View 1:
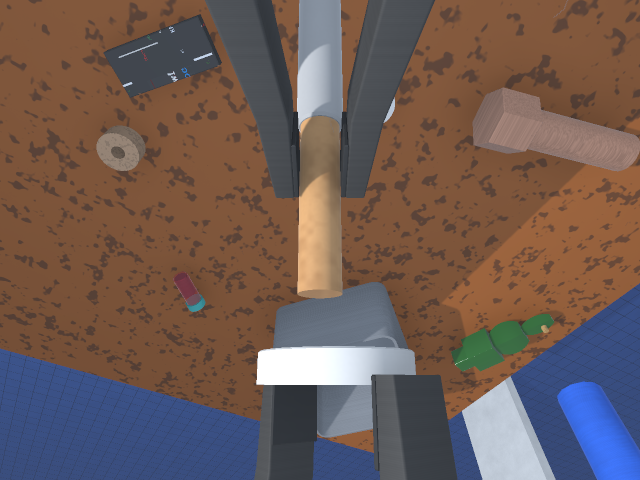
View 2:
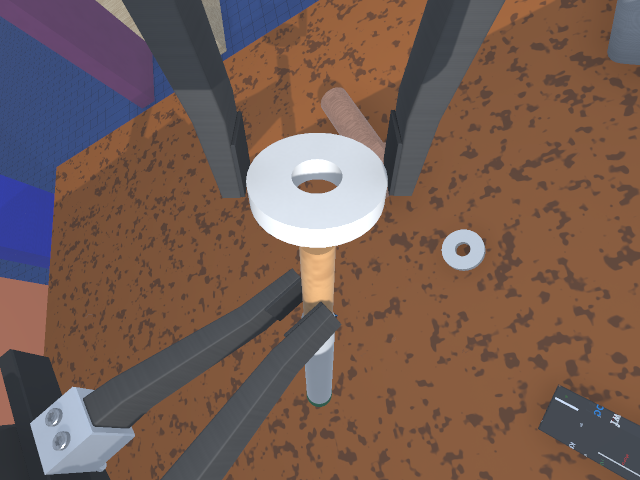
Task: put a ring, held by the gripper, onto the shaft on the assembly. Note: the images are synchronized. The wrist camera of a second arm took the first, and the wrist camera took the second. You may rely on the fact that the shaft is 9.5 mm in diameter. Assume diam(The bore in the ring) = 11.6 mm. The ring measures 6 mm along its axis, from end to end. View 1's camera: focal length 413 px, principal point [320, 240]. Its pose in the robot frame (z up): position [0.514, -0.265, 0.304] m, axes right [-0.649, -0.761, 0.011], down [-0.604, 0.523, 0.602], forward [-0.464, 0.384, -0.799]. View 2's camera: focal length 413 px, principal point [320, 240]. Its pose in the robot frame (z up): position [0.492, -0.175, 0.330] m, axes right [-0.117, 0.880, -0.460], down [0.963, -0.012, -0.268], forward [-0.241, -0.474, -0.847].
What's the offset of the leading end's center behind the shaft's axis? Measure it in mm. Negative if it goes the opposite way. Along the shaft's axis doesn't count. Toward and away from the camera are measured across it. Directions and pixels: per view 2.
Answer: 4
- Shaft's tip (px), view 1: [320, 294]
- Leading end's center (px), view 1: [335, 351]
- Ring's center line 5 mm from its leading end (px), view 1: [336, 377]
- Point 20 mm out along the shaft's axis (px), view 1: [320, 395]
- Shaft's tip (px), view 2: [317, 240]
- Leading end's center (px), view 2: [317, 195]
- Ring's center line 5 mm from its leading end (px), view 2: [317, 180]
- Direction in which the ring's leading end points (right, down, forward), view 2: [0.00, 0.63, 0.77]
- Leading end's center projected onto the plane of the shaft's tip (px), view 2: [317, 227]
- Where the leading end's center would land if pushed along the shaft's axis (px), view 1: [335, 296]
